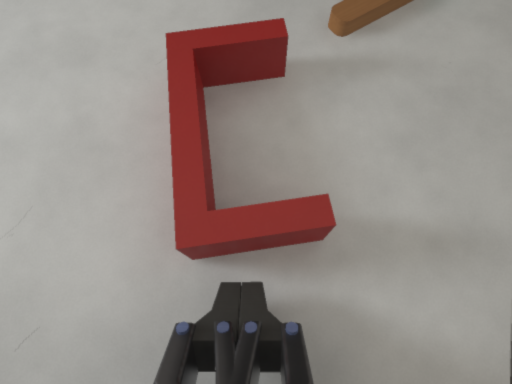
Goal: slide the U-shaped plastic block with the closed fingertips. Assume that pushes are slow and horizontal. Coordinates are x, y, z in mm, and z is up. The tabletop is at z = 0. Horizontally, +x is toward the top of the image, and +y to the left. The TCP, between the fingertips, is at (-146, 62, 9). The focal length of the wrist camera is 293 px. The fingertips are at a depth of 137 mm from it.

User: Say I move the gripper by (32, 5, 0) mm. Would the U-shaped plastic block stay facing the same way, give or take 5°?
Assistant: Yes.

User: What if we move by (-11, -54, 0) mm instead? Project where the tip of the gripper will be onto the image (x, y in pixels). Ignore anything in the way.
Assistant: (362, 323)

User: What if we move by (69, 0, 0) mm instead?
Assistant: (244, 163)

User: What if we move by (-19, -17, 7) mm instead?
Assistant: (280, 344)
